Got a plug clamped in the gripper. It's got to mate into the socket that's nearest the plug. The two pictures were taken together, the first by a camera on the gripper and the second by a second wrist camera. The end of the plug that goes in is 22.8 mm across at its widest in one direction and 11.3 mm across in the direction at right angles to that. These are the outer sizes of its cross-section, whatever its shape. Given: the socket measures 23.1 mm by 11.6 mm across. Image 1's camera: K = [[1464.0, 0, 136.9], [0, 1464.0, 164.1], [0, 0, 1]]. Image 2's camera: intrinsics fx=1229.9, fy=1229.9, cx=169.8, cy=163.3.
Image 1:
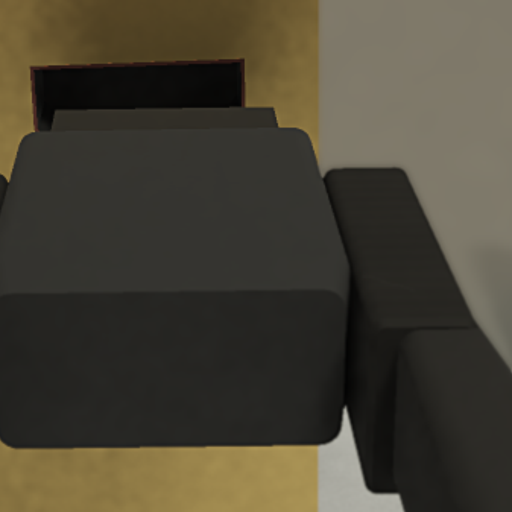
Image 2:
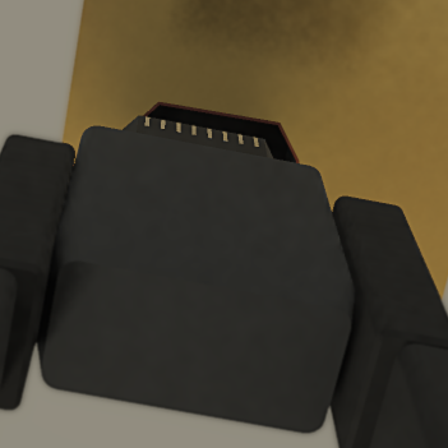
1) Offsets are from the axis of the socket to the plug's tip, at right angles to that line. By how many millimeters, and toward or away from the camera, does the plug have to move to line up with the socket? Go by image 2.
2.1 mm away from the camera.

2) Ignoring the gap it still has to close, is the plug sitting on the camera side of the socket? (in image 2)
Yes

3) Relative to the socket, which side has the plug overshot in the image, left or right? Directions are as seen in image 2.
Left

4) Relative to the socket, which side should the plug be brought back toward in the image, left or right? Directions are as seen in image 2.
Right
